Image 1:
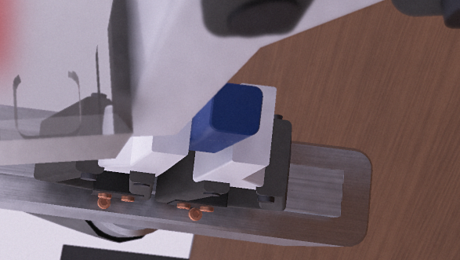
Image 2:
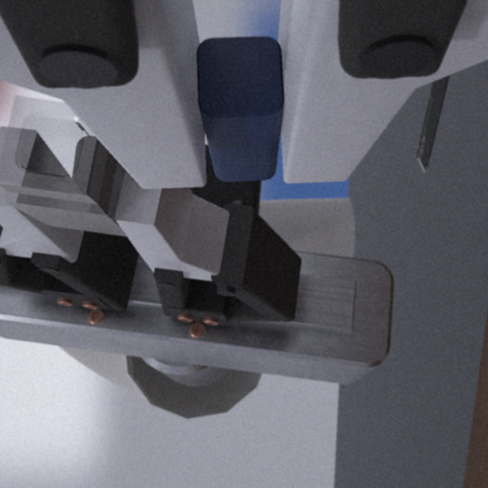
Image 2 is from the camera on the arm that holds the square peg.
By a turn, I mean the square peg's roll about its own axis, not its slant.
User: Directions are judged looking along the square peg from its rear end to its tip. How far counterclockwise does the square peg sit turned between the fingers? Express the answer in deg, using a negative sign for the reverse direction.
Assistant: 0

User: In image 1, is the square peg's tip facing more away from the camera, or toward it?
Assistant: toward

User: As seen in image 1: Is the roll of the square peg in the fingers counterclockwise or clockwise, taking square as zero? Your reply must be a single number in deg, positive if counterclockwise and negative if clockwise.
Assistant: 0

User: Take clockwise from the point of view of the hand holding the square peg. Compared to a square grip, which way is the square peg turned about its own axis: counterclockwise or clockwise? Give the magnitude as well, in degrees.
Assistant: 0 degrees
